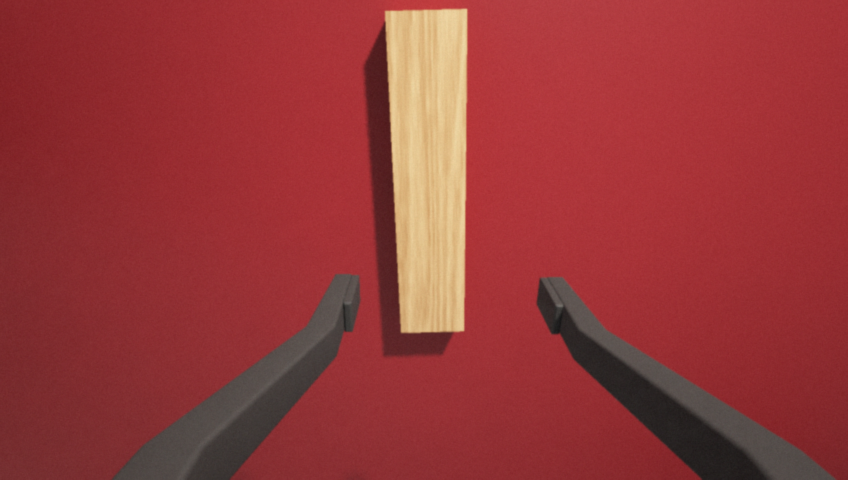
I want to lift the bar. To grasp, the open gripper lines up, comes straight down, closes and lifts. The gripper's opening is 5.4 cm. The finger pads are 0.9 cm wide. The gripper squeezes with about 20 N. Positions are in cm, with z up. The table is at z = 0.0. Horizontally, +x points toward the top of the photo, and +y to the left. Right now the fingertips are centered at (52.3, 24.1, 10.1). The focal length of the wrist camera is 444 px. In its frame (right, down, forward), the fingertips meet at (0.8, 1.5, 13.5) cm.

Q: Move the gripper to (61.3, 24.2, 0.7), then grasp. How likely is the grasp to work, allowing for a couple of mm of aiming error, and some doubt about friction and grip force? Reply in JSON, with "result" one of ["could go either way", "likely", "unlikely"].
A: {"result": "could go either way"}

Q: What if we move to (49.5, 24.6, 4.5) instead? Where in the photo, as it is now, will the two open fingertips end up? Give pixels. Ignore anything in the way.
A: (367, 287) and (489, 288)

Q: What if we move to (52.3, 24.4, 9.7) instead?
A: (351, 281) and (523, 284)
